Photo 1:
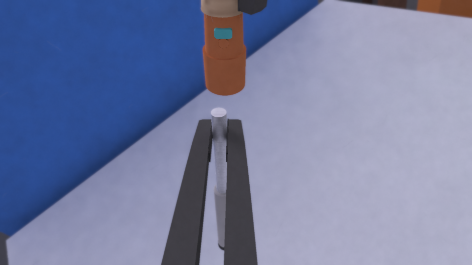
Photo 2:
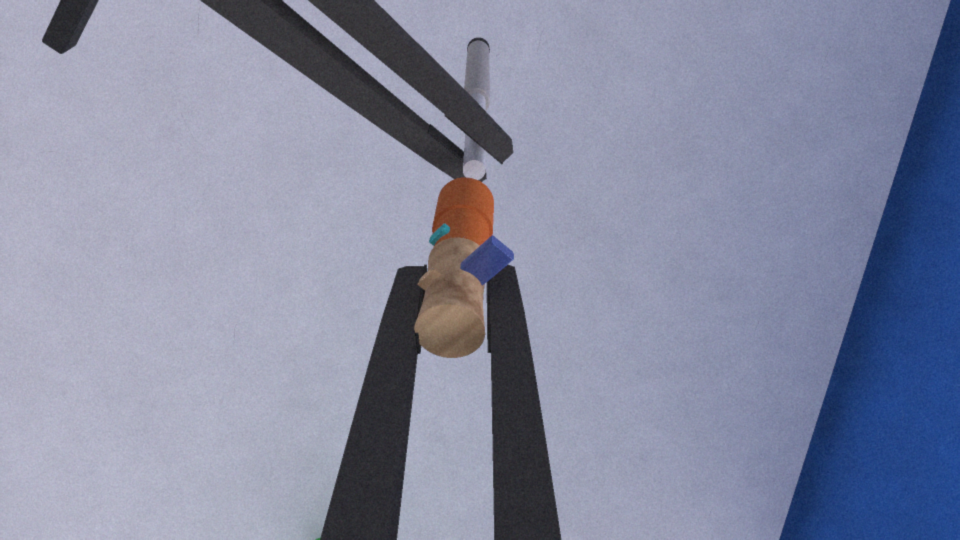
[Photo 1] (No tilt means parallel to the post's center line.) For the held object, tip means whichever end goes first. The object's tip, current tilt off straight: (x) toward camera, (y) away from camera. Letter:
y
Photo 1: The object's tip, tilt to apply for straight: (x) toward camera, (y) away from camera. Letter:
x
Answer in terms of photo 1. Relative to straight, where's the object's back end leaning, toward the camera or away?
It's leaning toward the camera.
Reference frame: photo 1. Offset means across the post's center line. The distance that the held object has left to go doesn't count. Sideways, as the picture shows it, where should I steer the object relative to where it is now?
Further left
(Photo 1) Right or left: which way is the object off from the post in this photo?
It's off to the right.
